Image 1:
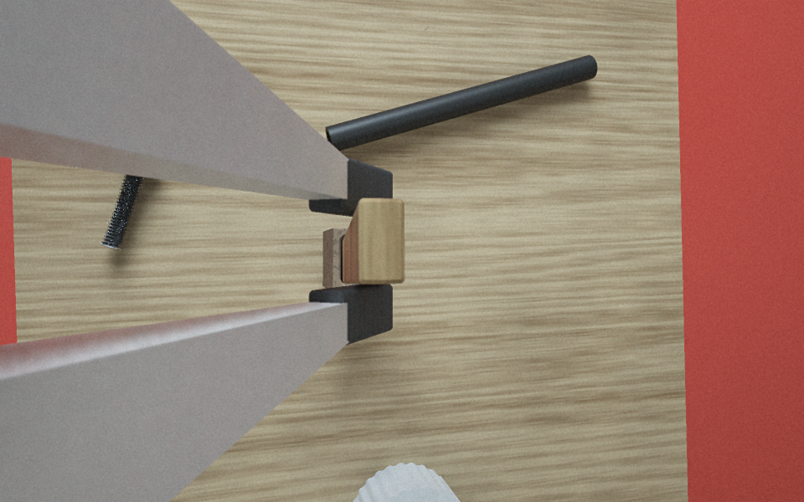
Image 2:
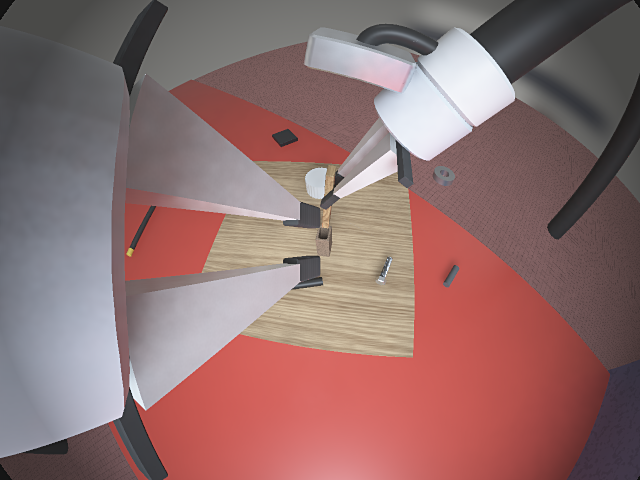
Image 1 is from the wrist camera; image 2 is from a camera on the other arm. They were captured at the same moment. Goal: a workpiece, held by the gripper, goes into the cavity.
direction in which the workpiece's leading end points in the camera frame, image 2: [-0.04, 0.47, 0.88]
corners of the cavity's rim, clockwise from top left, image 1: (340, 235), (371, 235), (371, 284), (340, 285)
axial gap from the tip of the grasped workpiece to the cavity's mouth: 21.0 mm
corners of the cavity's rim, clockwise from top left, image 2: (320, 226), (329, 227), (326, 239), (318, 237)
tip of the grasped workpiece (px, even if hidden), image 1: (354, 261)
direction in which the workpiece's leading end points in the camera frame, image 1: [-0.14, 0.06, 0.99]
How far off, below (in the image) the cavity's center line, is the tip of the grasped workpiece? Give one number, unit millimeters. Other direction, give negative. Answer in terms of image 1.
-0.1
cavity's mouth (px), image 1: (356, 260)
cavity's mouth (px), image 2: (323, 232)
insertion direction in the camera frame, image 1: [-0.23, 0.00, 0.97]
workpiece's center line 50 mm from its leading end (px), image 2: (328, 197)
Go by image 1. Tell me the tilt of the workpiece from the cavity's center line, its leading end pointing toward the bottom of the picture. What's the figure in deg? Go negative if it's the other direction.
3
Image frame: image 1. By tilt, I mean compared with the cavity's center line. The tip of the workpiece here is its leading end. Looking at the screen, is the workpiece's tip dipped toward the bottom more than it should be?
Yes
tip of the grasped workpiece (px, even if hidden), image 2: (326, 223)
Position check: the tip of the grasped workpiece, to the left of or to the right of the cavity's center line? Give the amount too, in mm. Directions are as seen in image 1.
left, 3.8 mm
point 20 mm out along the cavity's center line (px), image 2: (323, 223)
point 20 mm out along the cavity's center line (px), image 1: (365, 261)
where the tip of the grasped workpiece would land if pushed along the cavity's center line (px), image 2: (326, 233)
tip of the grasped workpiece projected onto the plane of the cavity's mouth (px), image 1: (345, 260)
